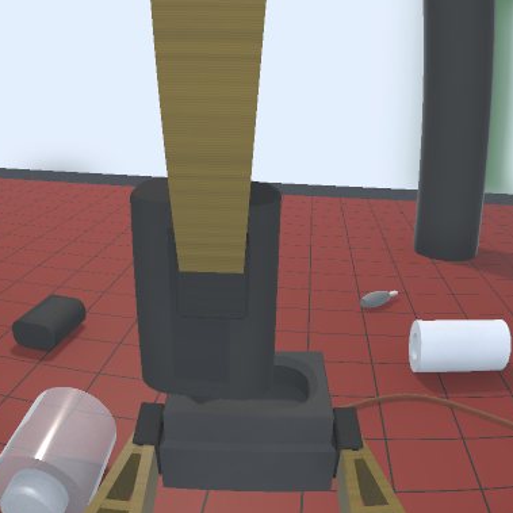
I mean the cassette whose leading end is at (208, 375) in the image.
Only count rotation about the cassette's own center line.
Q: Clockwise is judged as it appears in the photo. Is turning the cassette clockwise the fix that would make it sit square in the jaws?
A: No
